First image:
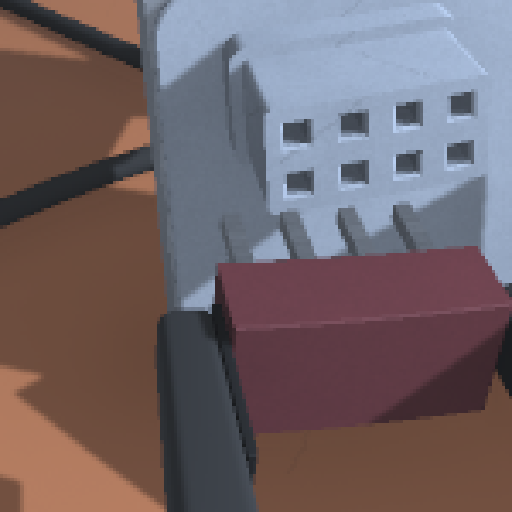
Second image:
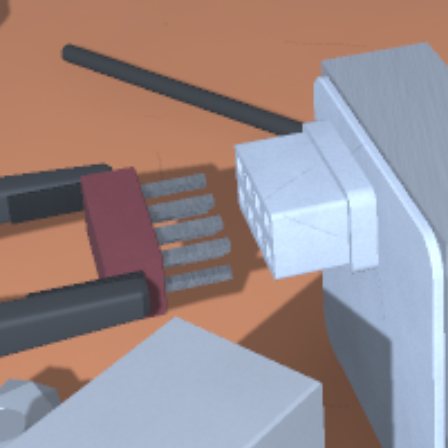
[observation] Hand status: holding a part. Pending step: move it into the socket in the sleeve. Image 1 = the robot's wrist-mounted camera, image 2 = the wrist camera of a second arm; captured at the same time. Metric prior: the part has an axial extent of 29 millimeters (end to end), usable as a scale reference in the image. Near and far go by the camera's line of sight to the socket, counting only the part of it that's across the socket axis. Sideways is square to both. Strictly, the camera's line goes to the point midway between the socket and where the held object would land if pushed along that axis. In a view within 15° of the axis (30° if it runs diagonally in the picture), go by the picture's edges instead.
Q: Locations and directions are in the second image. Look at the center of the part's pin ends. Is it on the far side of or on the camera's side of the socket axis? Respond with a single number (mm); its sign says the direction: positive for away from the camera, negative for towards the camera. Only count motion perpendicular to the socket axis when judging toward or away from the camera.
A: 14.8
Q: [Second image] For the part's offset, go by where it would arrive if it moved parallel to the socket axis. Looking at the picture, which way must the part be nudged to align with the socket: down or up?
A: Up
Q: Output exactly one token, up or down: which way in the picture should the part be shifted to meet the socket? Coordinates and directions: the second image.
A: up
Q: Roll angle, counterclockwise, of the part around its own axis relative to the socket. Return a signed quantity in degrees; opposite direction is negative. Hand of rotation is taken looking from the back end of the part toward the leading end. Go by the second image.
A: -8
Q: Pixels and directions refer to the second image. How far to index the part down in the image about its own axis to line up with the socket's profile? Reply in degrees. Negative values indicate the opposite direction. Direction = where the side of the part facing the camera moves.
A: -8
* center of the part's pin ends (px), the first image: (313, 240)
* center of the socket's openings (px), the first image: (380, 146)
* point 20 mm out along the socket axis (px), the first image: (425, 222)
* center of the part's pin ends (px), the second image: (217, 224)
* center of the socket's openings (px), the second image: (254, 210)
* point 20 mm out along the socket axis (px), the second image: (167, 227)
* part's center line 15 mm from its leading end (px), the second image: (154, 237)
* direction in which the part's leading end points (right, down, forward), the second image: [0.96, -0.16, 0.23]
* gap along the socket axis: 6.4 mm
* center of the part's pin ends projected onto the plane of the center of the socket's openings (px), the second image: (244, 219)
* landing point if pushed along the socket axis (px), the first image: (303, 216)
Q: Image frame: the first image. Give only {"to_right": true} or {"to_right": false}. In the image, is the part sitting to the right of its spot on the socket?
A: {"to_right": false}
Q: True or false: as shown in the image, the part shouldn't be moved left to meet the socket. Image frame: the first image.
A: True
